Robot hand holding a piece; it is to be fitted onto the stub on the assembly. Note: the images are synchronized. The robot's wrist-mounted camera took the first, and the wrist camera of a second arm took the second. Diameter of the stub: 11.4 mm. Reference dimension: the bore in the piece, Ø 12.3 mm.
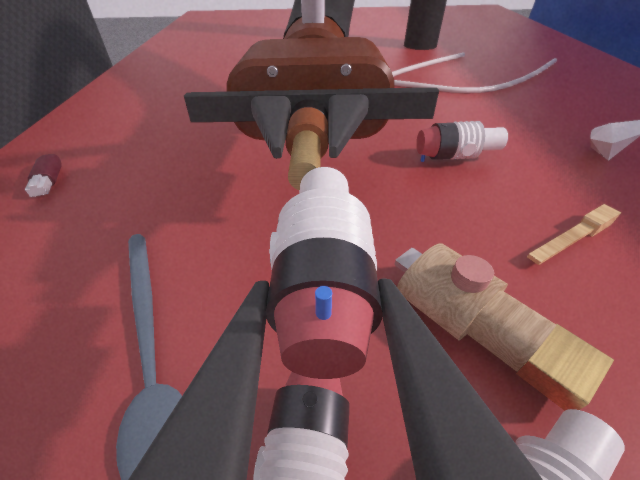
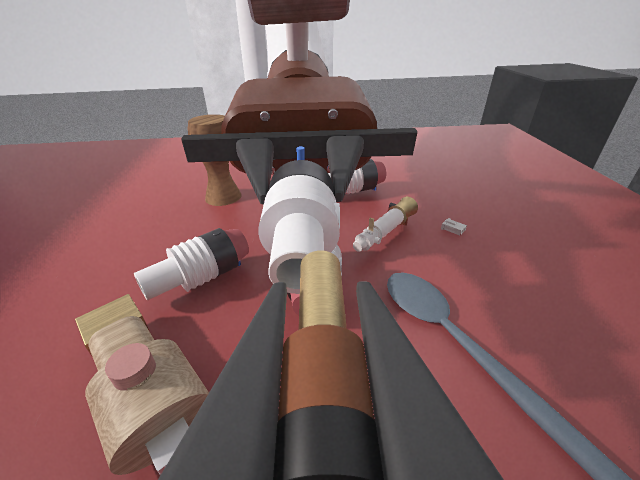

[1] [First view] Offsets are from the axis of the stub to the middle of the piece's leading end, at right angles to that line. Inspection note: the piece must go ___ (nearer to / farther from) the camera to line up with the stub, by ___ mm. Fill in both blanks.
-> Nearer to, 3.6 mm

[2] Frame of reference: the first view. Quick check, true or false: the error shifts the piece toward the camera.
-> False

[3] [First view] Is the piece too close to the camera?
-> No.

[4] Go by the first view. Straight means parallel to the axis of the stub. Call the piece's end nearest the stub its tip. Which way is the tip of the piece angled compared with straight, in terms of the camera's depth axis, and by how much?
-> Toward the camera, 3°

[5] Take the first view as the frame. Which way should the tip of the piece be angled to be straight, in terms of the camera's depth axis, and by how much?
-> Away from the camera, 3°

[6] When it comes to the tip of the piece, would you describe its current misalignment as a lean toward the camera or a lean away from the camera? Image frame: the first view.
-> Toward

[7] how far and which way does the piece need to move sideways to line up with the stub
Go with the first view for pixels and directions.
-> 7.2 mm left

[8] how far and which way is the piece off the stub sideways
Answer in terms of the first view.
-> 7.2 mm right

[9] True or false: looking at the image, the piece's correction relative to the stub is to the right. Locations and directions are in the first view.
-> False
